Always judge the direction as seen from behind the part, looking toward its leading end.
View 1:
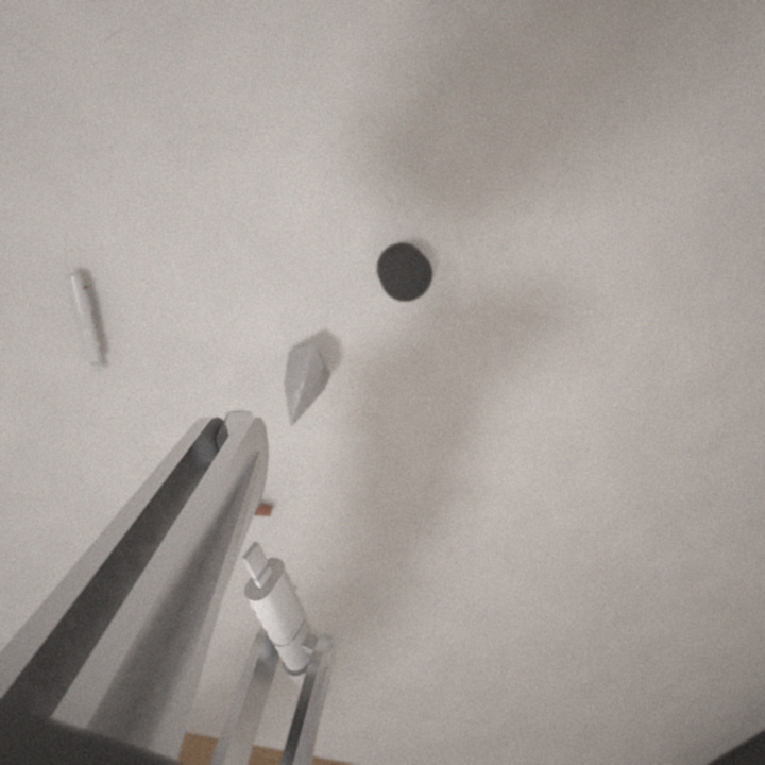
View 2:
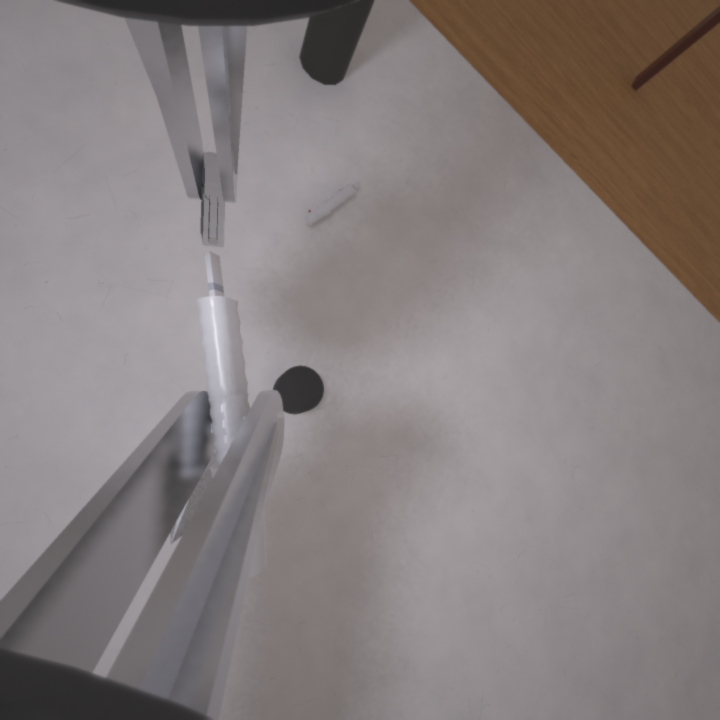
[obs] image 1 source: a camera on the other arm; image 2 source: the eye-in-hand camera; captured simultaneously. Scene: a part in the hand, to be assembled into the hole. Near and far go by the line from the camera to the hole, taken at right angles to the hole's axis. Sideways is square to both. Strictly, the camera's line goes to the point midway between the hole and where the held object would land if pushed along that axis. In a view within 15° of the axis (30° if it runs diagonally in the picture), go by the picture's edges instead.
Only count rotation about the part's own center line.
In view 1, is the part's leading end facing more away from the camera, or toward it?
Toward
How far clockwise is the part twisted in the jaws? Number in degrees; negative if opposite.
-7
